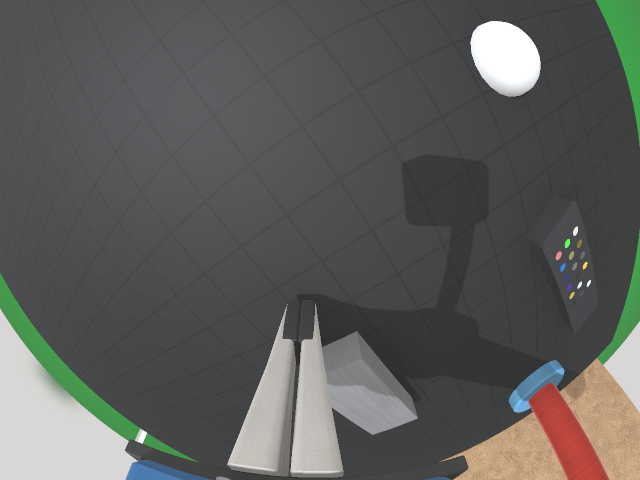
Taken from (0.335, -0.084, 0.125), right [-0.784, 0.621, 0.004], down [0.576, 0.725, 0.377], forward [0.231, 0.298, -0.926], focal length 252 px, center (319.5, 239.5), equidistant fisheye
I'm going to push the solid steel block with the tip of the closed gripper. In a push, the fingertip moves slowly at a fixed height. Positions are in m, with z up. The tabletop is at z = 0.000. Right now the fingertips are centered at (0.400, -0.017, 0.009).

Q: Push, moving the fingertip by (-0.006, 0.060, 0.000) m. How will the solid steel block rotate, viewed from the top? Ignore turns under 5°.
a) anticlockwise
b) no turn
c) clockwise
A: c

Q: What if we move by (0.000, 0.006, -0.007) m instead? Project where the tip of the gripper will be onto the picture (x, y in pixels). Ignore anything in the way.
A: (309, 311)

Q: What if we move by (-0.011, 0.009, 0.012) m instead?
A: (327, 326)
